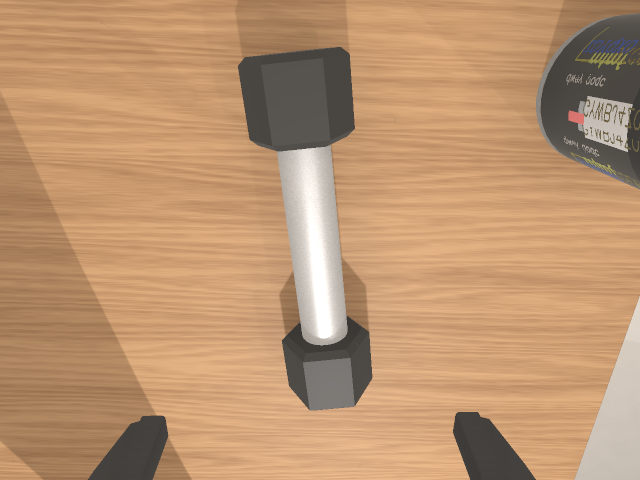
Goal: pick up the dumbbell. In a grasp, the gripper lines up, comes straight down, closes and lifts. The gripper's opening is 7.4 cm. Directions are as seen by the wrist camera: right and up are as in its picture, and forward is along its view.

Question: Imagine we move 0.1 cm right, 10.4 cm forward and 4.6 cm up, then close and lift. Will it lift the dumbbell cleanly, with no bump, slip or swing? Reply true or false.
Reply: true
